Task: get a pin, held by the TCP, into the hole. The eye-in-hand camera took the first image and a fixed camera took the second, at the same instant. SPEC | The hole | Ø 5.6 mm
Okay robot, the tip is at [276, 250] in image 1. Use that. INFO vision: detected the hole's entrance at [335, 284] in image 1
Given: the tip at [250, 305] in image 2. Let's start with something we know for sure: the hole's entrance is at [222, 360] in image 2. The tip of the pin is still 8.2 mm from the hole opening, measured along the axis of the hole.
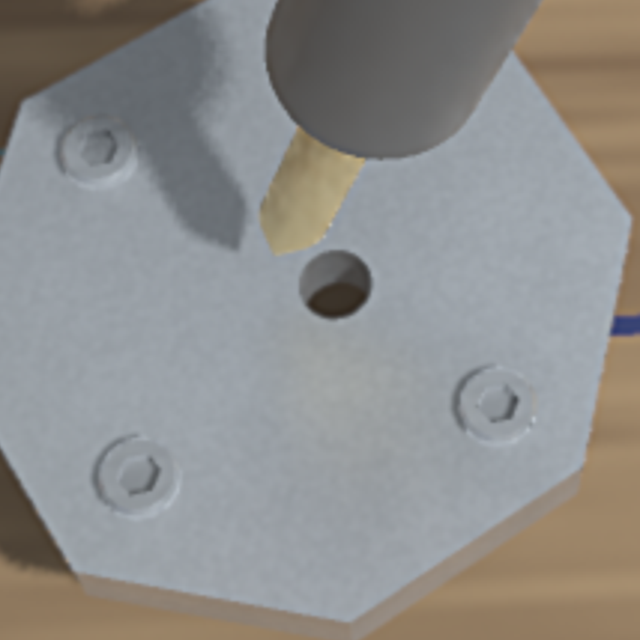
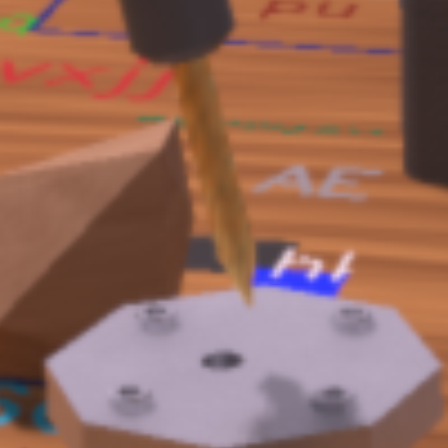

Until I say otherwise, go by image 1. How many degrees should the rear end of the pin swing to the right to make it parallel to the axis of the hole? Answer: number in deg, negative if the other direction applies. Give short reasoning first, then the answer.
Tip at [276, 250]
30 mm back along its center line: [353, 100]
If it were straight, that would be at [251, 94]
The difference has a component of 100.5 px to the right
At about 15.83 px/mm, that's 100.5 / 15.83 = 6.3 mm
Its rear end leans asin(6.3 / 30) = 12° that way, so its tip points to the left
Final answer: -12
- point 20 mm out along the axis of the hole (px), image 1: [325, 192]
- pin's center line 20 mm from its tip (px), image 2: [214, 164]
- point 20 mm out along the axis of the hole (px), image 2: [218, 219]
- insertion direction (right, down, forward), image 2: [0.01, 0.97, 0.25]
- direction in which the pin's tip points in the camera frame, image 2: [0.22, 0.96, 0.20]
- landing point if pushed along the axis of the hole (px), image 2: [251, 362]
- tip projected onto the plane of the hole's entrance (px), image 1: [282, 286]
